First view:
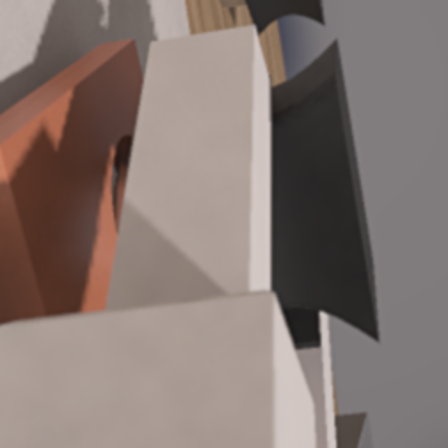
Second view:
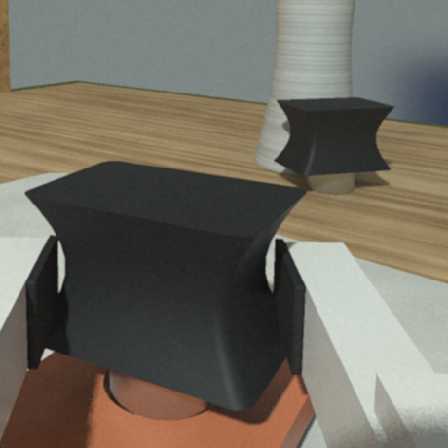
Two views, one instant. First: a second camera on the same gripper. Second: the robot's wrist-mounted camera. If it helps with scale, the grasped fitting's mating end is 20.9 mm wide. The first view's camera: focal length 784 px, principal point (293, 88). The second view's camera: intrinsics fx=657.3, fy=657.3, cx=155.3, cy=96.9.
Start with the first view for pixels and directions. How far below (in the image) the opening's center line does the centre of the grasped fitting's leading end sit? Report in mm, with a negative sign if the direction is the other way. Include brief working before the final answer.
Leading end at (135, 213), opening at (136, 202)
Gap along the axis ≈ 0.2 mm
Pushed straight in, it lands at (134, 213)
Its miss has a component of 10.4 px toward the bottom of the picture
Scale that way ≈ 5.87 px/mm
Offset = 10.4 / 5.87 = 1.8 mm
Final answer: +1.8

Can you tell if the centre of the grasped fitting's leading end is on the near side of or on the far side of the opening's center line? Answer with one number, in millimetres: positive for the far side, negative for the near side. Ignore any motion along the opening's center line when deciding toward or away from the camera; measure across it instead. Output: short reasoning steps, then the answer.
The first view: leading end at (135, 213), opening at (136, 202)
The second view: leading end at (164, 386), opening at (164, 380)
Let g be the gap along the axis, d the offset away from the first view's camera, and s the offset downward in the first view
s ≈ 1.8 mm
In the first view it looks -0.3 mm out along the axis: 0.95 g + 0.31 d = -0.3
In the second view it looks 0.0 mm across the axis (right is positive): 0.76 d + 0.65 s = 0.0
Solving: g = 0.2 mm, d = -1.5 mm
Final answer: -1.5

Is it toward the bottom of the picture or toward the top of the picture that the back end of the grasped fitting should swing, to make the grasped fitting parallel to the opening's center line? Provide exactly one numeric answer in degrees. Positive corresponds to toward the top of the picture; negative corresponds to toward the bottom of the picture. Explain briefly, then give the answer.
Leading end at (135, 213)
30 mm back along its center line: (308, 189)
If it were straight, that would be at (308, 189)
The difference has a component of 0.8 px toward the top of the picture
At about 6.05 px/mm, that's 0.8 / 6.05 = 0.1 mm
Its back end leans asin(0.1 / 30) = 0° that way
Final answer: 0
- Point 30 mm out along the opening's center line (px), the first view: (306, 179)
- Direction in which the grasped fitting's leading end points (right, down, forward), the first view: [-0.98, 0.15, 0.10]
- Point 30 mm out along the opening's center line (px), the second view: (167, 232)
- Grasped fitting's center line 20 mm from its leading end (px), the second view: (165, 287)
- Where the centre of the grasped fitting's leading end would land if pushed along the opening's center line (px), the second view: (164, 387)
